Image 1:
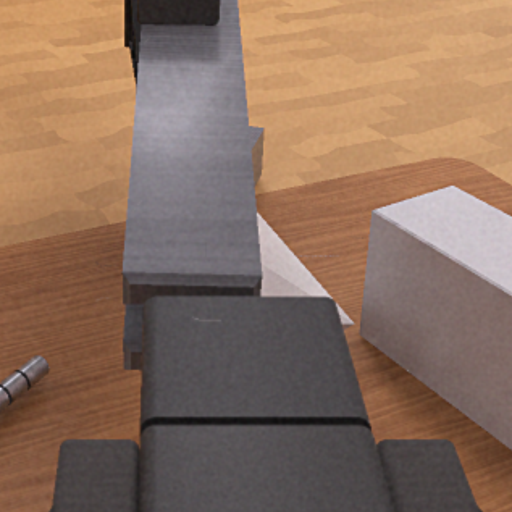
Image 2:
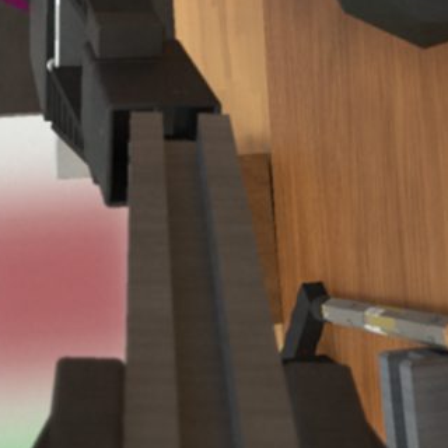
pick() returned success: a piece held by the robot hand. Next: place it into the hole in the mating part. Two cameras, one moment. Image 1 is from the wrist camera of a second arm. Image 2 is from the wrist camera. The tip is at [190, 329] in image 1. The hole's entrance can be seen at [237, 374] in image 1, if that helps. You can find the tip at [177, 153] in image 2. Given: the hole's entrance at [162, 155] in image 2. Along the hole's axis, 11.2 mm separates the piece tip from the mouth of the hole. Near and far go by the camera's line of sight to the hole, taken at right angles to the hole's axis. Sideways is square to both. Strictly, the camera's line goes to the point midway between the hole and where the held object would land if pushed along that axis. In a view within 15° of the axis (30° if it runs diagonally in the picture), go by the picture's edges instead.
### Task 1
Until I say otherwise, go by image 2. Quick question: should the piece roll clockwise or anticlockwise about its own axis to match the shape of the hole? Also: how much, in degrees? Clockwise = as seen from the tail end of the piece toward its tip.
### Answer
clockwise, 1 deg
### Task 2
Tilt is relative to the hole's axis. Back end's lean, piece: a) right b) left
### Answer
b
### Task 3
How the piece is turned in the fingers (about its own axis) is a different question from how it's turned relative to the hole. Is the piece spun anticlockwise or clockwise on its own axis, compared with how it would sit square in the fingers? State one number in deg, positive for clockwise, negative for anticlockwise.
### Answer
0
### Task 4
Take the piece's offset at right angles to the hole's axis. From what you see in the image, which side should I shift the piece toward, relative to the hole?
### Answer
The left
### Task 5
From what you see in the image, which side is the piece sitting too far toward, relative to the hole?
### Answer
The right
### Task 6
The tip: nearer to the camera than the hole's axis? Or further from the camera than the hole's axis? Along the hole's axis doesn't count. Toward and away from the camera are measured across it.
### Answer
nearer
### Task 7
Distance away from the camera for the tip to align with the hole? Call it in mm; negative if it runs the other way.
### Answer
5.4
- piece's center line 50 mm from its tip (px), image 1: [189, 136]
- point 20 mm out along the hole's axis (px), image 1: [228, 294]
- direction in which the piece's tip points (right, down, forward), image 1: [-0.02, 0.54, -0.84]
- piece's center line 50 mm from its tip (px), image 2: [189, 305]
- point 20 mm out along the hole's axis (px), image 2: [183, 200]
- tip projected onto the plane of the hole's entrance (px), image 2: [166, 130]
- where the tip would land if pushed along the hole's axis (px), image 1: [192, 377]
